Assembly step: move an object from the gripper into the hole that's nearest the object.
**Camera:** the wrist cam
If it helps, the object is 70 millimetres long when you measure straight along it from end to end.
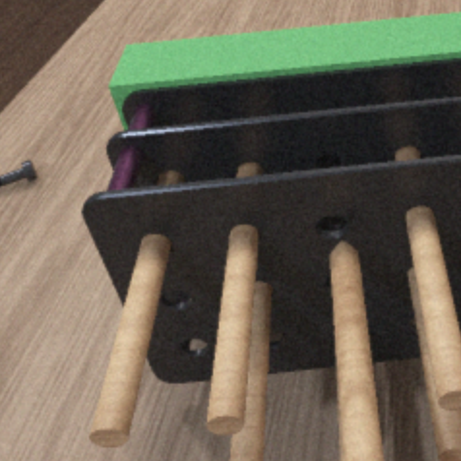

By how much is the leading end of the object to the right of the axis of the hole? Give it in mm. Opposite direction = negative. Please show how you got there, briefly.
Leading end at (343, 244), hole at (332, 227)
Gap along the axis ≈ 1.4 mm
Pushed straight in, it lands at (342, 238)
Its miss has a component of 9.7 px to the right
Scale that way ≈ 4.94 px/mm
Offset = 9.7 / 4.94 = 2.0 mm
So: 2.0
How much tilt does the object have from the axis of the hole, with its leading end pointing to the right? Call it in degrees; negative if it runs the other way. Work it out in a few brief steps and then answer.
Leading end at (343, 244)
30 mm back along its center line: (355, 376)
If it were straight, that would be at (352, 387)
The difference has a component of 4.0 px to the right
At about 6.15 px/mm, that's 4.0 / 6.15 = 0.7 mm
Its rear end leans asin(0.7 / 30) = 1° that way, so its leading end points to the left
So: -1
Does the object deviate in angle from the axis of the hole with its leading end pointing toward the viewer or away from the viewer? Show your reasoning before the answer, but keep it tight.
If it were straight, the object would be seen about 49° from end-on
It's seen about 44° from end-on
Its rear end leans 49 - 44 = 5° toward the viewer, so its leading end points away from the viewer
So: Away
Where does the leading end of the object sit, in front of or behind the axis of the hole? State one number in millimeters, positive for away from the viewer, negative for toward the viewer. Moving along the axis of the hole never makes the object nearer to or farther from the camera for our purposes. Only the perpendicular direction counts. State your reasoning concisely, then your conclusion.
Leading end at (343, 244), hole at (332, 227)
Gap along the axis ≈ 1.4 mm
Pushed straight in, it lands at (342, 238)
Its miss has a component of 12.2 px away from the viewer
Scale that way ≈ 3.38 px/mm
Offset = 12.2 / 3.38 = 3.6 mm
So: 3.6
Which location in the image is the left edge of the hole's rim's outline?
(317, 228)
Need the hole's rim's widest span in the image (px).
29
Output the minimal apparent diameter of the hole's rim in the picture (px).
20
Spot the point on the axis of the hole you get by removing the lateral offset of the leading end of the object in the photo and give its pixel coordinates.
(332, 232)
